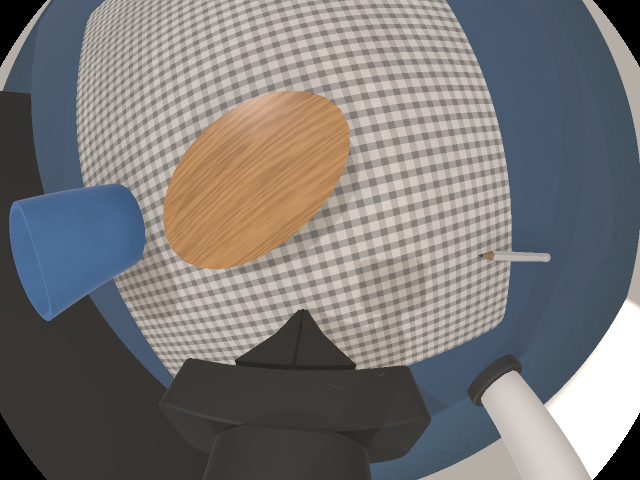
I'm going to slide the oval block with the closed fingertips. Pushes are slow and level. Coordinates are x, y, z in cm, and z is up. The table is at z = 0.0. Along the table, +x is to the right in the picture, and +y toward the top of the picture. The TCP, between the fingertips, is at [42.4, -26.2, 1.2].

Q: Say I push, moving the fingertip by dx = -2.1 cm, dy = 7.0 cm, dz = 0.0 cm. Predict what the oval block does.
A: It slides along with almost no turn.
